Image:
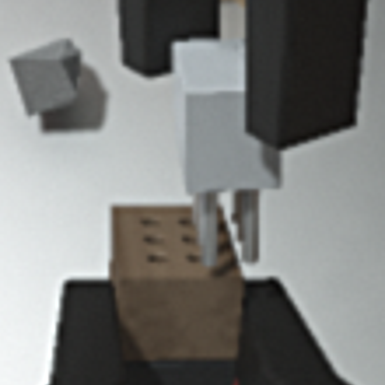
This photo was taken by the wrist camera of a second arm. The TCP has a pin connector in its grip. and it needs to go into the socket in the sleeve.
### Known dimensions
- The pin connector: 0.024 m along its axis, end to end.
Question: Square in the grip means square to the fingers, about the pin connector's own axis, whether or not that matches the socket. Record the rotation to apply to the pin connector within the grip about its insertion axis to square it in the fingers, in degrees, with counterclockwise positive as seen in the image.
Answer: +30°
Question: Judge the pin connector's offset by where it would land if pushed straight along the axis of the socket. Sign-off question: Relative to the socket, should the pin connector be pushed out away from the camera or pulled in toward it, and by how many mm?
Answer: Out away from the camera, 5 mm
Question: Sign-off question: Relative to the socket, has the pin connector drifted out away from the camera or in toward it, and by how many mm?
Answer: In toward the camera, 5 mm
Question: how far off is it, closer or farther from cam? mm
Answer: closer, 5 mm
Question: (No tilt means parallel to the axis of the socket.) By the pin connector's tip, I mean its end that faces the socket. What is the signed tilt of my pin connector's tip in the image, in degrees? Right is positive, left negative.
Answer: 3°
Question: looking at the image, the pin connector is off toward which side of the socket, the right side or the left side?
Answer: the right side
